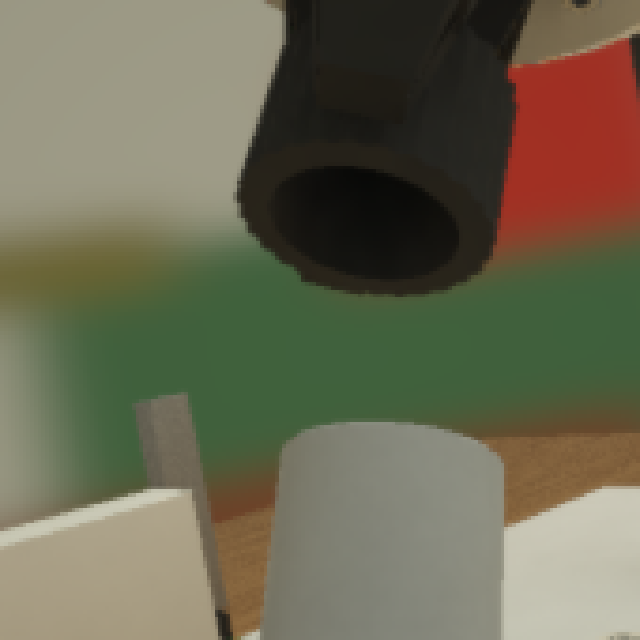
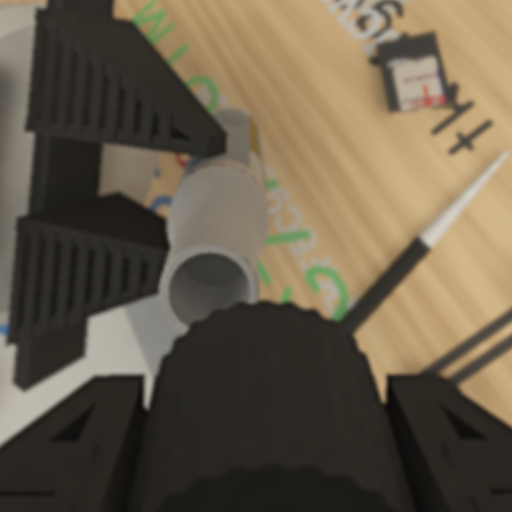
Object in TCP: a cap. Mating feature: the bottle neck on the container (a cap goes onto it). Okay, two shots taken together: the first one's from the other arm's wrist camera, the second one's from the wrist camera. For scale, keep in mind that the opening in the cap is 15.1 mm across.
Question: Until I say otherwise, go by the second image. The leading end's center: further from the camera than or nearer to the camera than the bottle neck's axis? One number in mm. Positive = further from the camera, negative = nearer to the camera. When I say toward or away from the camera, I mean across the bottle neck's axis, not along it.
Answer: -2.9

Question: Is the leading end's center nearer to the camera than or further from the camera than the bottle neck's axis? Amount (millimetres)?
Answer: nearer, 2.9 mm

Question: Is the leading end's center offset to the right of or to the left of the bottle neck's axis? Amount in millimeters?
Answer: right, 6.5 mm

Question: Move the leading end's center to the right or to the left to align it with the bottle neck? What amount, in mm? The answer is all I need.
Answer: left, 6.5 mm

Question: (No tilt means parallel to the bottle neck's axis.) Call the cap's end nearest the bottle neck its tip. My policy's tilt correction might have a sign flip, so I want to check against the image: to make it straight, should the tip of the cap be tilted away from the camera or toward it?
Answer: The tip should be tilted away from the camera.

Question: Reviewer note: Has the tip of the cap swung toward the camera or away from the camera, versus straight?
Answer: The tip has swung 7.0° toward the camera.
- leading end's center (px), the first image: (363, 227)
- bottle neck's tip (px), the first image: (392, 460)
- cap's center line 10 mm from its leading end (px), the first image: (386, 129)
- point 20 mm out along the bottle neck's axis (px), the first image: (409, 191)
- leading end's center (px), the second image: (264, 399)
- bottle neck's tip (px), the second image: (209, 292)
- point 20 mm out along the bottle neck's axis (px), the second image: (192, 420)
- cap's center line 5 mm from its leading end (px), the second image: (266, 457)
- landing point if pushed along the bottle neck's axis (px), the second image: (258, 273)
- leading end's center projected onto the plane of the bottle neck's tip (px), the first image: (339, 486)
